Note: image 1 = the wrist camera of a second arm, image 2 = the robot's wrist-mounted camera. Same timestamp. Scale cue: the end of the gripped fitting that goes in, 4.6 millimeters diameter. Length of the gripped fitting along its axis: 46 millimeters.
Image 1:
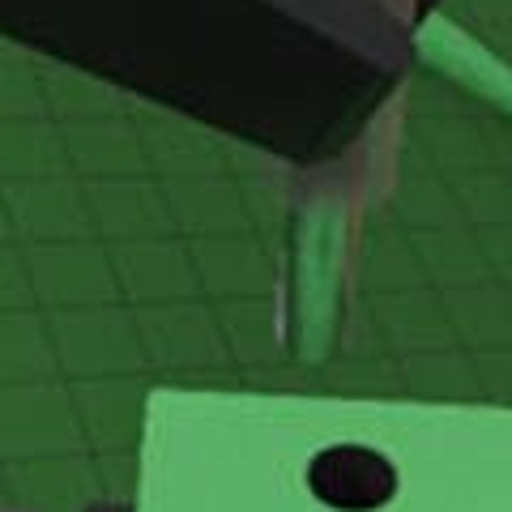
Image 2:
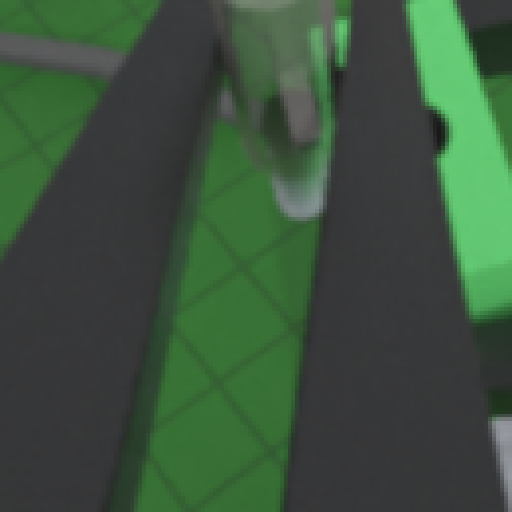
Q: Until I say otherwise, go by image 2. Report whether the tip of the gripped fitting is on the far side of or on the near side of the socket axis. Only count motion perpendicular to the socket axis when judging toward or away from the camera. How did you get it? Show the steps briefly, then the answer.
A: Image 2: tip at (303, 195), socket at (417, 133)
Image 1: tip at (311, 345), socket at (352, 477)
Let g be the gap along the axis, d the offset away from image 2's camera, and s the offset to the right in image 2
s ≈ -10.2 mm
In image 2 it looks -4.5 mm out along the axis: 0.38 g + 0.92 d + 0.07 s = -4.5
In image 1 it looks 7.9 mm out along the axis: 0.68 g - 0.03 d - 0.74 s = 7.9
Solving: g = 0.3 mm, d = -4.3 mm
Final answer: Near side

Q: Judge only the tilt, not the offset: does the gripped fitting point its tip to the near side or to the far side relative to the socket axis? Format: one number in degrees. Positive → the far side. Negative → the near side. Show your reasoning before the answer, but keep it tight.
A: Tip at (303, 195)
30 mm back along its center line: (280, 50)
If it were straight, that would be at (275, 42)
The difference has a component of 8.5 px to the near side
At about 12.94 px/mm, that's 8.5 / 12.94 = 0.7 mm
Its back end leans asin(0.7 / 30) = 1° that way, so its tip points to the far side
Final answer: +1
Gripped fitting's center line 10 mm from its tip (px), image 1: (321, 229)
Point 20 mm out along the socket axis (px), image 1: (388, 228)
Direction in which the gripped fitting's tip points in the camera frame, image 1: [-0.11, 0.79, 0.61]
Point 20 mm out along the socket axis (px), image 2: (412, 32)
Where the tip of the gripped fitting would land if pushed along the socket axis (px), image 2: (303, 197)
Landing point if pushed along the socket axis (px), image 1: (311, 349)

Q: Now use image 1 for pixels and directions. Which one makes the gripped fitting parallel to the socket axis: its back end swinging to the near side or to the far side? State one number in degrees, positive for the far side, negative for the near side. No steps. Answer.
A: +1
